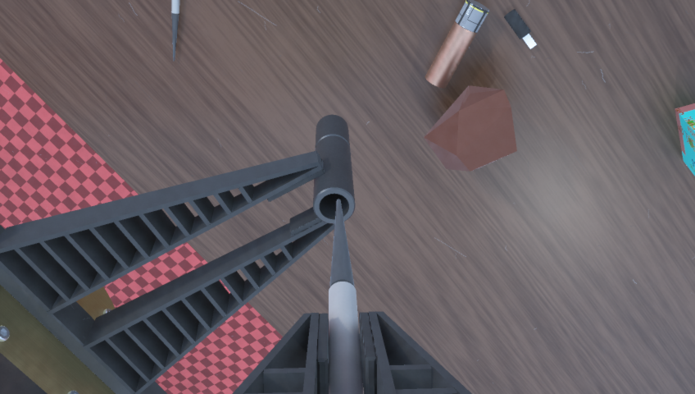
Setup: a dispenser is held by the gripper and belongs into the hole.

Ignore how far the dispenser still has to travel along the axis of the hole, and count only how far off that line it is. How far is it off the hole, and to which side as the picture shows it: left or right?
1 mm to the right
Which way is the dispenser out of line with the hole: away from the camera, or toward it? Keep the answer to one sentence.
It is out of line toward the camera.
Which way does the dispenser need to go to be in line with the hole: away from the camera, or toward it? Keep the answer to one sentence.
It needs to go away from the camera.
